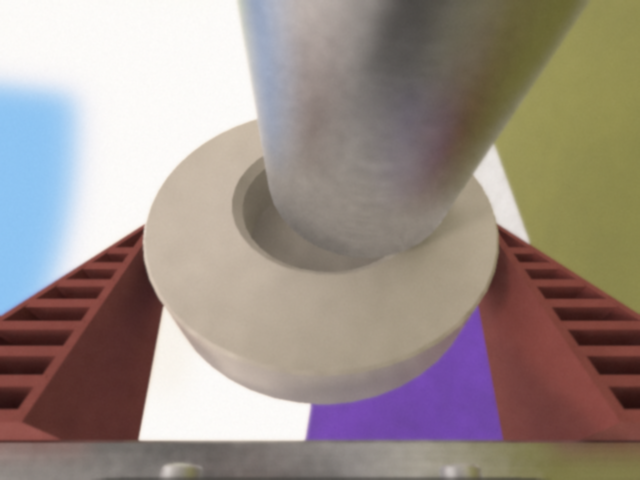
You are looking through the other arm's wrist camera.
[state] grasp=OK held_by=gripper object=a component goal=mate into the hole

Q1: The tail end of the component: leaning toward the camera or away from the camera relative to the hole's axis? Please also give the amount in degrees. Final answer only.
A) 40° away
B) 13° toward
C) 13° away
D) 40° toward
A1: B

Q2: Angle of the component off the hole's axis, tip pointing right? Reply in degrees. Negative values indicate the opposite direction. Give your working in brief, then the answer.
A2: Tip at (360, 173)
30 mm back along its center line: (386, 45)
If it were straight, that would be at (376, 18)
The difference has a component of 9.9 px right
At about 6.99 px/mm, that's 9.9 / 6.99 = 1.4 mm
Its tail end leans asin(1.4 / 30) = 3° that way, so its tip points left
Final answer: -3

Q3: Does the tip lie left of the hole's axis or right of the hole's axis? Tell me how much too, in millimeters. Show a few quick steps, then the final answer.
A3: Tip at (360, 173), hole at (327, 195)
Gap along the axis ≈ 6.9 mm
Pushed straight in, it lands at (357, 196)
Its miss has a component of 30.1 px right
Scale that way ≈ 4.43 px/mm
Offset = 30.1 / 4.43 = 6.8 mm
Final answer: right, 6.8 mm

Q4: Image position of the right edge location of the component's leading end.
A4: (451, 180)

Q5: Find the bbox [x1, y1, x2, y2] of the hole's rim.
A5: [241, 143, 414, 266]

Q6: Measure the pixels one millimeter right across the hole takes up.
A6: 4.4

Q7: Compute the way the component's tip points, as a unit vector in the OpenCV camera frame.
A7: [-0.03, 0.44, 0.90]

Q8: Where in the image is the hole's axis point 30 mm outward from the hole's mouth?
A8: (329, 63)
